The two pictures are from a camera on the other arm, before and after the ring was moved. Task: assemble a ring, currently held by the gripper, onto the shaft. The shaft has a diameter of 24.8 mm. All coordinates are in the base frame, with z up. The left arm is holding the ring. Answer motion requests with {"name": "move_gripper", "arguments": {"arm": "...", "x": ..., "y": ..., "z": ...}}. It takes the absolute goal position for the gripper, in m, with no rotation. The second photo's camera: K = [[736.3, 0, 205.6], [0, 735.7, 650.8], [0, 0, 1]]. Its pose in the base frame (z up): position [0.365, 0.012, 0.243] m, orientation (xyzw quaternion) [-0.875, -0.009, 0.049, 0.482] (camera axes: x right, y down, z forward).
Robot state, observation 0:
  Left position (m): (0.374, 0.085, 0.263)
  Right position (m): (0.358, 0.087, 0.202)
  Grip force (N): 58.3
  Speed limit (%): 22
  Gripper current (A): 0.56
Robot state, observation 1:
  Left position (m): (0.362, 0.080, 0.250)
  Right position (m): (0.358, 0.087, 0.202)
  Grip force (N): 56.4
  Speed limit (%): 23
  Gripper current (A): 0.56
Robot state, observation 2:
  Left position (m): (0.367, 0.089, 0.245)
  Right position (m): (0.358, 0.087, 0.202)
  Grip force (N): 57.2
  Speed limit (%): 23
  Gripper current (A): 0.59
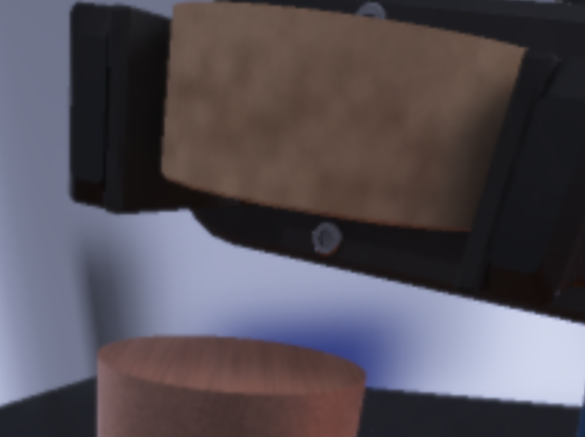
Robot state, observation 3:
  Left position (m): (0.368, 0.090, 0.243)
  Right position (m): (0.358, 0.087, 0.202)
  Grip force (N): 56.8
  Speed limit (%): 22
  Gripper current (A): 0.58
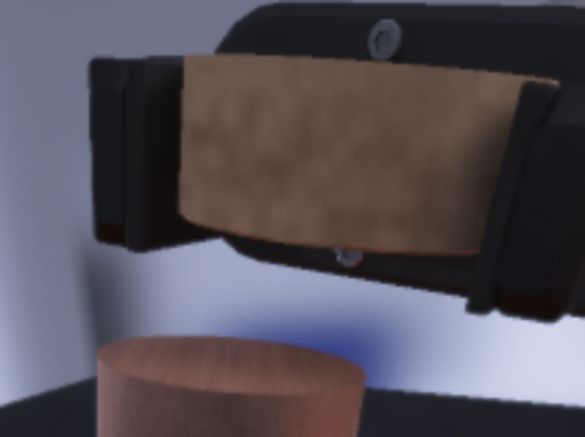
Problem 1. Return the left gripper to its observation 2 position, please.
{"name": "move_gripper", "arguments": {"arm": "left", "x": 0.367, "y": 0.089, "z": 0.245}}
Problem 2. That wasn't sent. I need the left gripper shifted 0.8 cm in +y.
{"name": "move_gripper", "arguments": {"arm": "left", "x": 0.368, "y": 0.098, "z": 0.243}}
